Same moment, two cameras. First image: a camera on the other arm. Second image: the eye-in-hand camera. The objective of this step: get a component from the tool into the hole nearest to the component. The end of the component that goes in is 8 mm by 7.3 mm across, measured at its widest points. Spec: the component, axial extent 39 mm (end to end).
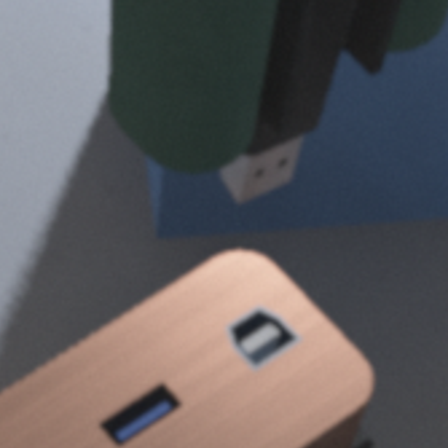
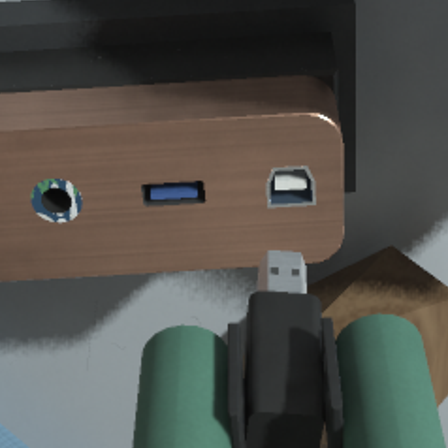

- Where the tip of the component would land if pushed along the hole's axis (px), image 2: (275, 164)

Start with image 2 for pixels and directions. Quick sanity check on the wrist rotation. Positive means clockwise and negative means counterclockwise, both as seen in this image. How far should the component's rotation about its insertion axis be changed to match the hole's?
-8.6°

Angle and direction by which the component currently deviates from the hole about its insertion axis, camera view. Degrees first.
8.6° clockwise
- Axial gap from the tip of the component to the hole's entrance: 35.9 mm
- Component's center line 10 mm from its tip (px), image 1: (261, 126)

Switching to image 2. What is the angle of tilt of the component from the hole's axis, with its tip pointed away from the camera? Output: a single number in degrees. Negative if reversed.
-5.0

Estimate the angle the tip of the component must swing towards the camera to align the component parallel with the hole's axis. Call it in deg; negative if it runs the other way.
-5.0
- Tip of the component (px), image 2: (282, 266)
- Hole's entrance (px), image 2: (290, 186)
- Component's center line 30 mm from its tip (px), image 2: (283, 392)
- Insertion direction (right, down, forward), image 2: [-0.02, -0.61, 0.80]
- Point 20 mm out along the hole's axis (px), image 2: (295, 240)
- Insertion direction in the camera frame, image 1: [0.00, 0.40, 0.92]
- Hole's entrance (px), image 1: (260, 335)

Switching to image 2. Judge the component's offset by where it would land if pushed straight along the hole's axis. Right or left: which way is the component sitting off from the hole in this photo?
left

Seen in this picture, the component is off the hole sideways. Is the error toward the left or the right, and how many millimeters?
Toward the left, 2.7 mm
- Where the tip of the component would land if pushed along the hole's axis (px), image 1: (225, 321)

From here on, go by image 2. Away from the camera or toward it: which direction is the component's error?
Toward the camera.
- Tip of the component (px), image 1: (250, 172)

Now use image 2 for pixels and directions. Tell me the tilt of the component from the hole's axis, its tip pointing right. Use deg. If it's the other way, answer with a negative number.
1.9

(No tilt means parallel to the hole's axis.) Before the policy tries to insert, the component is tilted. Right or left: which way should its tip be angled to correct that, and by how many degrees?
Left, 1.9 degrees
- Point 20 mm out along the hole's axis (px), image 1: (276, 259)
